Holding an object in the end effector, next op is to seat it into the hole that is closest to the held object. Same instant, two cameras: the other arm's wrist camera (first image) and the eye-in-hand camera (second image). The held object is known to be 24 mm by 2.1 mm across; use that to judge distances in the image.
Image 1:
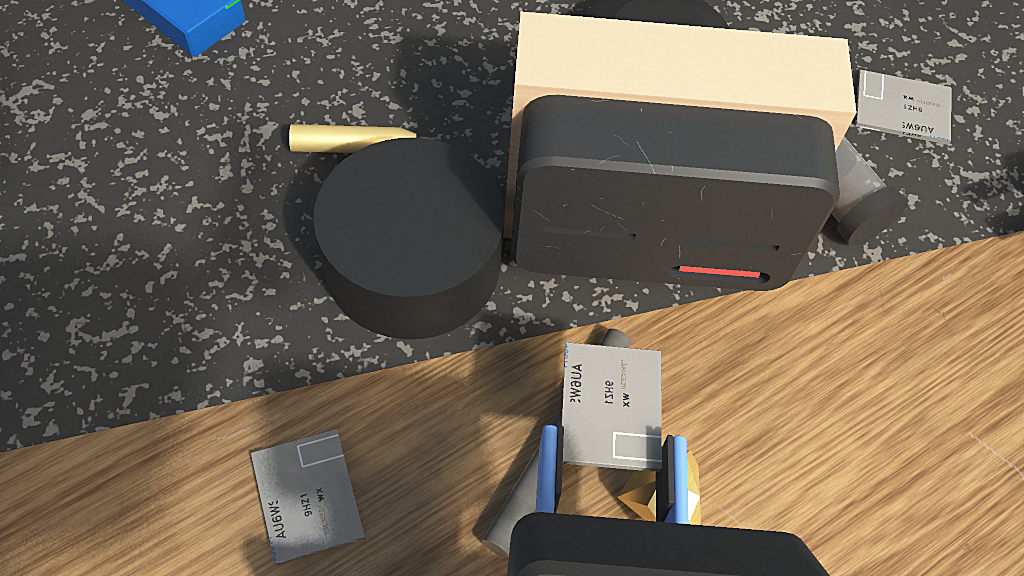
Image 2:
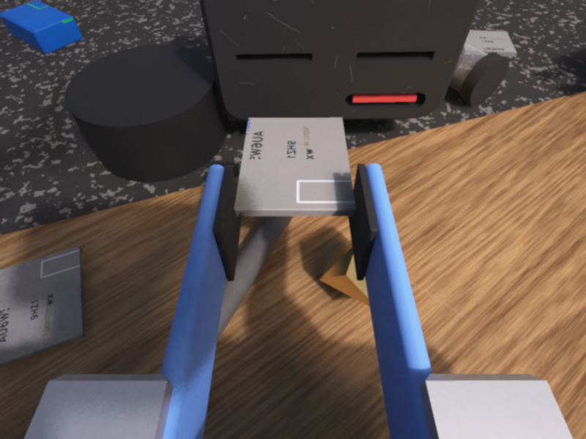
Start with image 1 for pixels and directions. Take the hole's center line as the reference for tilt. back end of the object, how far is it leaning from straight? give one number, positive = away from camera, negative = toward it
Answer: -3°

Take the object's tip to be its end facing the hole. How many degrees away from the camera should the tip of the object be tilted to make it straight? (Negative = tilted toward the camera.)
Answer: -3°

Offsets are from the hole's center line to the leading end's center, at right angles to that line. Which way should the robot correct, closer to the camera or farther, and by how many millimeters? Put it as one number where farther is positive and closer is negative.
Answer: +1 mm

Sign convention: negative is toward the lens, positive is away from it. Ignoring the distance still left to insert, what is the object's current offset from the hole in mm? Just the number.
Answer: -1

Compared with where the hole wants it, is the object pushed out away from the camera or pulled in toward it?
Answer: Pulled in

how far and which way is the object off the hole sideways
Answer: 7 mm right
